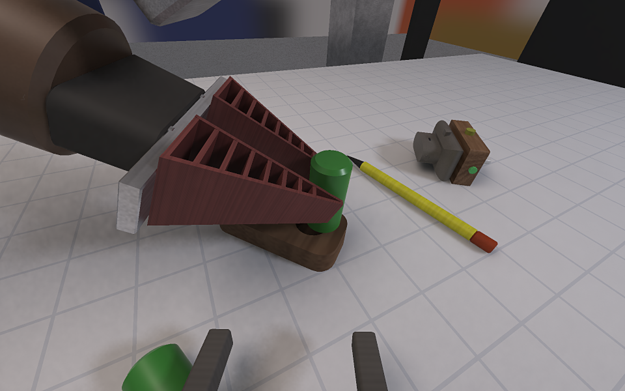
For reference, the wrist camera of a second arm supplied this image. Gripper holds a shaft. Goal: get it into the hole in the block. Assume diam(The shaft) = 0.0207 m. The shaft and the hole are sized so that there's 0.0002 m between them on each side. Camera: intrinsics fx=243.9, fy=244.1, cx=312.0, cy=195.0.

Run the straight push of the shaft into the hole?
Not yet. Tilt the shaft's top 2 deg to the far side, pivoting on its tip. Shift the shaft 6 mm left and 1 mm to the near side. Then guide it straight in.
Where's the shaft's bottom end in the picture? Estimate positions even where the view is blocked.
(322, 221)
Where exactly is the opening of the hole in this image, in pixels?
(312, 222)
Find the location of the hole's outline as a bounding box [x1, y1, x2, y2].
[295, 210, 329, 235]
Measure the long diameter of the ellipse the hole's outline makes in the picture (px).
34
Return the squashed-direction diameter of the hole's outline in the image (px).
25
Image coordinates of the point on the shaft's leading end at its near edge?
(322, 232)
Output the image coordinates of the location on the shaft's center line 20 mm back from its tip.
(326, 198)
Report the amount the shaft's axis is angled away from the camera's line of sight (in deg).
41
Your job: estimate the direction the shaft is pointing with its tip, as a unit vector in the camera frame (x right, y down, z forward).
[-0.07, 0.72, 0.69]
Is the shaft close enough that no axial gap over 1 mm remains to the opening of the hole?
yes
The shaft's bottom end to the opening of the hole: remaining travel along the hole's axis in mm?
1 mm
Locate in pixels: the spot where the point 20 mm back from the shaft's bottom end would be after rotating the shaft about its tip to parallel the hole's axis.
(325, 197)
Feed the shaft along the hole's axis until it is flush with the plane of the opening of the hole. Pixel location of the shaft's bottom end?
(322, 222)
